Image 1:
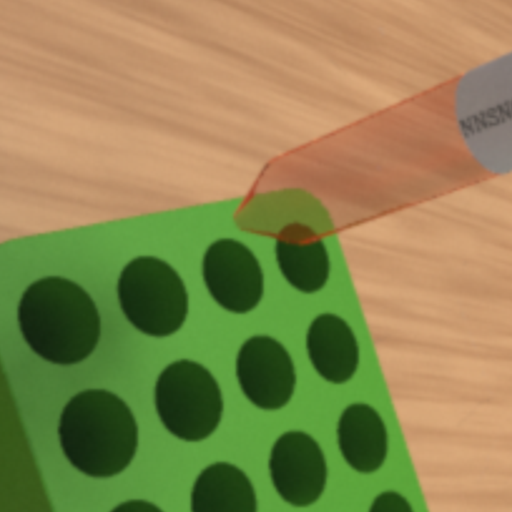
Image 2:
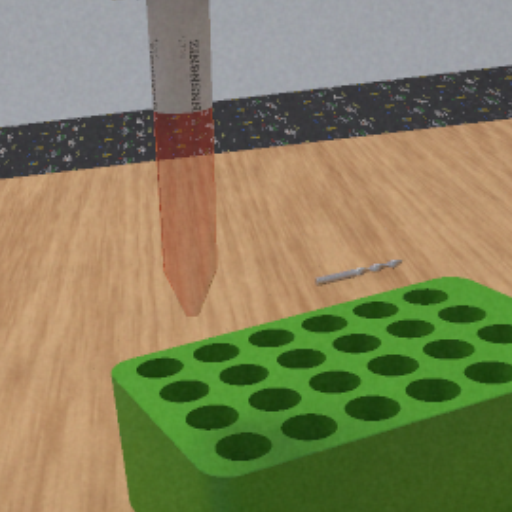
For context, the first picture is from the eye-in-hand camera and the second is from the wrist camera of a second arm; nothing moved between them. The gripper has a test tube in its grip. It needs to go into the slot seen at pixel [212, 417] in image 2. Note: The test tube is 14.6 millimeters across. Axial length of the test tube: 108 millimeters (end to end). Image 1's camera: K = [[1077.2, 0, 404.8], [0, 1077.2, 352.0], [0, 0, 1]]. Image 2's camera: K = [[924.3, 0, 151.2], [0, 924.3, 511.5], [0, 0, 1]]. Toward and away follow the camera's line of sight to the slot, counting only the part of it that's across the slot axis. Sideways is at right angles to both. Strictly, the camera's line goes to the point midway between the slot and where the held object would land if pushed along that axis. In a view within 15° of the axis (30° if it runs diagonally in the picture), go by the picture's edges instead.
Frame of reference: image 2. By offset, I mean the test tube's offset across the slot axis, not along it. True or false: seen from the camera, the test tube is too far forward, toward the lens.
True

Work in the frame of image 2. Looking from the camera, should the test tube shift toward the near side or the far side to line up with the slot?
Far side

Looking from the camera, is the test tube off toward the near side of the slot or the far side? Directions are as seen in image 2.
Near side

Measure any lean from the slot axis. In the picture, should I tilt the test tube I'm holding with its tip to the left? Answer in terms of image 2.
No

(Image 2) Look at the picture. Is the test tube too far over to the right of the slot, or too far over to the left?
left

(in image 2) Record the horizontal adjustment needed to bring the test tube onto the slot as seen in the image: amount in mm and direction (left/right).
3.1 mm right

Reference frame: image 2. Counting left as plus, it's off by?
3.1 mm
